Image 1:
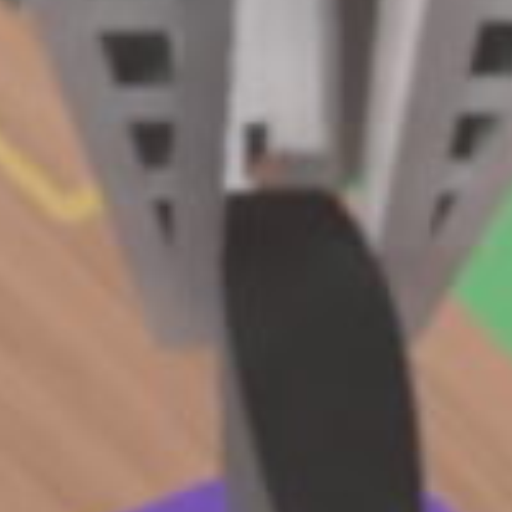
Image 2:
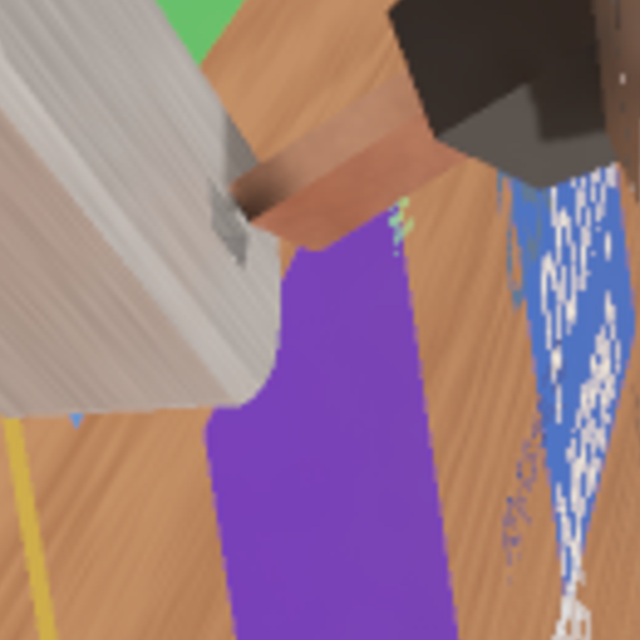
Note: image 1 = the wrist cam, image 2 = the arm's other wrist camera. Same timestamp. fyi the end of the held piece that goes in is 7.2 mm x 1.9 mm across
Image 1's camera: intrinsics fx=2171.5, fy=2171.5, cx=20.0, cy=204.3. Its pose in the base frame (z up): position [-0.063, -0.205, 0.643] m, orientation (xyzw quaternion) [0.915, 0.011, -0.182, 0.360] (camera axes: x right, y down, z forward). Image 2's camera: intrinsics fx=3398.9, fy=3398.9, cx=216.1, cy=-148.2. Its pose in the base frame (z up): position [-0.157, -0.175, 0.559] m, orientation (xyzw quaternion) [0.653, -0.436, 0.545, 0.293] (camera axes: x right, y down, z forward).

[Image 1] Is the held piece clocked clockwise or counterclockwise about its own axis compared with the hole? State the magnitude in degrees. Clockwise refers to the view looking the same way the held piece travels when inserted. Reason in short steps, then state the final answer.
Across its leading end, its midline runs from (252, 193) to (276, 192)
Matched to the hole, that would run from (252, 193) to (276, 192)
So it's rolled about 0°
So: 0°
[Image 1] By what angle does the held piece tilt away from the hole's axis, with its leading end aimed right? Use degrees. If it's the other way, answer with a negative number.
-11
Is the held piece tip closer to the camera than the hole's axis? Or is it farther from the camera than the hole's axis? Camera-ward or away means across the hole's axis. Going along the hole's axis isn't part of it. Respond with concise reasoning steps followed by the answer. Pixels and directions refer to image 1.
Image 1: leading end at (264, 193), hole at (256, 155)
Image 2: leading end at (276, 222), hole at (228, 227)
Let g be the gap along the axis, d the offset away from image 1's camera, and s the offset to the right in image 1
s ≈ 1.7 mm
In image 1 it looks 2.5 mm out along the axis: 0.69 g + 0.72 d - 0.01 s = 2.5
In image 2 it looks 2.2 mm out along the axis: 0.97 g + 0.18 d + 0.15 s = 2.2
Solving: g = 1.6 mm, d = 1.9 mm
So: Farther
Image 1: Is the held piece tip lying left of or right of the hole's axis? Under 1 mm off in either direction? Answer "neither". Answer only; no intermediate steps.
Right
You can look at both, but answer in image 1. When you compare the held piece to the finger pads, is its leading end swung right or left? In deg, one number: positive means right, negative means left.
0
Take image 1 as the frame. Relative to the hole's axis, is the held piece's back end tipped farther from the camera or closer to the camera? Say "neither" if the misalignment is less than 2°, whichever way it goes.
Closer
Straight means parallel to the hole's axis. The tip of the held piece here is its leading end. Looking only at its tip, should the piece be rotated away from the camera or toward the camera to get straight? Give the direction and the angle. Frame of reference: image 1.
Toward the camera, 27°
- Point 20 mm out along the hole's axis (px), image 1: (181, 335)
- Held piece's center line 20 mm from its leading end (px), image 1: (285, 294)
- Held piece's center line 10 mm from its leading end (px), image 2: (447, 112)
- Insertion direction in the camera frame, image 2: [-0.97, 0.09, 0.23]
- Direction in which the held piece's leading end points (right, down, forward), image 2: [-0.76, 0.53, 0.37]
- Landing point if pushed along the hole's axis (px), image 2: (241, 224)
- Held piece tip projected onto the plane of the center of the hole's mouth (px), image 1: (270, 179)
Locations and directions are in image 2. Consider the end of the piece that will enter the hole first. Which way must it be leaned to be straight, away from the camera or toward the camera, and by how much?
Toward the camera, 14°
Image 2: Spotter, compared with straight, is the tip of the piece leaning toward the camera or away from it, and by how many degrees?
Away from the camera, 14°
